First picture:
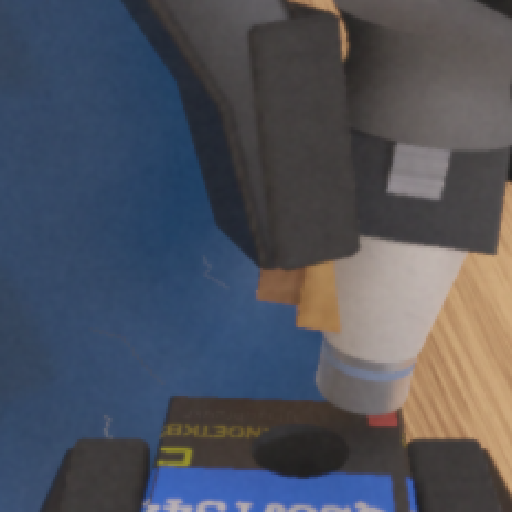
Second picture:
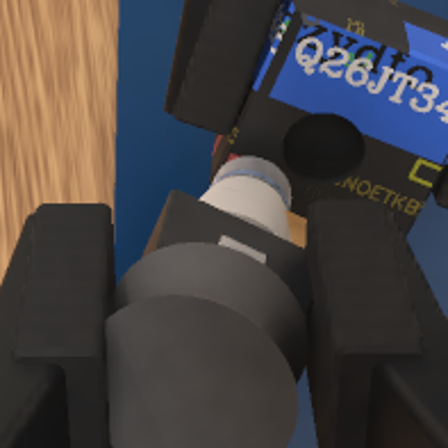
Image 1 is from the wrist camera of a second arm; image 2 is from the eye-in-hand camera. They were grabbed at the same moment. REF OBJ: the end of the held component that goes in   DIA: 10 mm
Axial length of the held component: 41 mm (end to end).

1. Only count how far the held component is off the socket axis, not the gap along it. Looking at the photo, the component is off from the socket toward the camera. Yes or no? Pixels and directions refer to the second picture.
No

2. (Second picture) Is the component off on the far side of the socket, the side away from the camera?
Yes

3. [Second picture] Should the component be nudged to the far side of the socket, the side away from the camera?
No

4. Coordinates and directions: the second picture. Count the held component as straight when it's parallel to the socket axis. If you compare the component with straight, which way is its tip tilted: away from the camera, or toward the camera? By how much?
Away from the camera, 5 degrees

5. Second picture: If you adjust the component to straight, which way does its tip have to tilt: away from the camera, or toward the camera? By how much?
Toward the camera, 5 degrees

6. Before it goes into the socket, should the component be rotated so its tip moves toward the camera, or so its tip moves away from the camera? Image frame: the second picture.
It should be rotated so its tip moves toward the camera.

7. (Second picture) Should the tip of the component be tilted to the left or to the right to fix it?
The tip should be tilted to the left.

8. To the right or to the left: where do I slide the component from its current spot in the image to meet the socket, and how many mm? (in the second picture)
To the right, 8.8 mm

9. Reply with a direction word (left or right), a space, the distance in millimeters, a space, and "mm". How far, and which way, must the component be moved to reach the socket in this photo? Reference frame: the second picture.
right 8.8 mm

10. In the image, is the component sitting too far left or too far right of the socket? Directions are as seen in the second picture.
Left
